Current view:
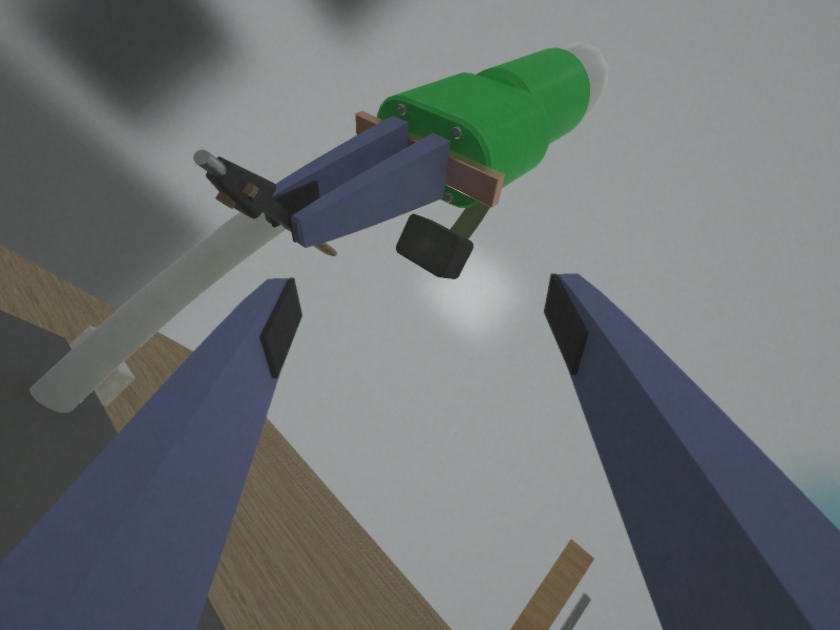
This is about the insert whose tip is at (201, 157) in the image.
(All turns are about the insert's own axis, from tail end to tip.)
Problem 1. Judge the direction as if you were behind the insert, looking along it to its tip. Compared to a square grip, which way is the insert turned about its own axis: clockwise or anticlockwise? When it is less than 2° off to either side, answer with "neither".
clockwise
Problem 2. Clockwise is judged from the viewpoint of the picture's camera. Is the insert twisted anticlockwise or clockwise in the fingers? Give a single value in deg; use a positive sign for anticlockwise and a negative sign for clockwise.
5
